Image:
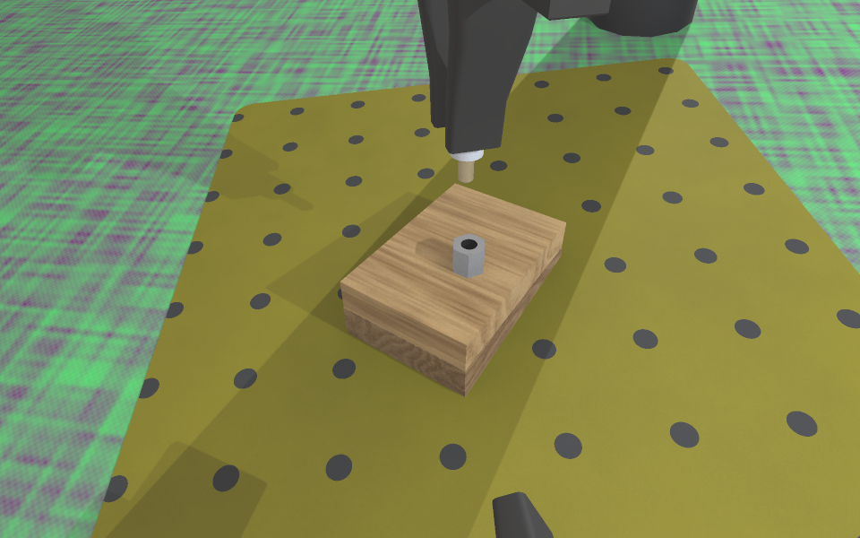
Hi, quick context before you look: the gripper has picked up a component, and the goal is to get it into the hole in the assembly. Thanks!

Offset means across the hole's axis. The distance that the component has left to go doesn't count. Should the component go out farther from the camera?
No

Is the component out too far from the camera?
Yes

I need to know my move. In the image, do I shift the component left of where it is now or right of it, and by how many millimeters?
Right of it, 2.3 mm
